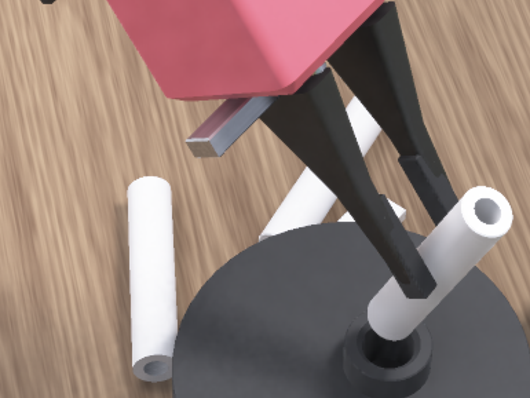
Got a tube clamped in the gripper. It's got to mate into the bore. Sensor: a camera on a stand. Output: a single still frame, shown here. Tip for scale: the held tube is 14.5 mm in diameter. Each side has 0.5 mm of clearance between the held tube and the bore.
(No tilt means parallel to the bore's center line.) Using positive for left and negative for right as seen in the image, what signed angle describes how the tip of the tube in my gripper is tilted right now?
18°

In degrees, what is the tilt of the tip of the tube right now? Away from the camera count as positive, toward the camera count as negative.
+10°
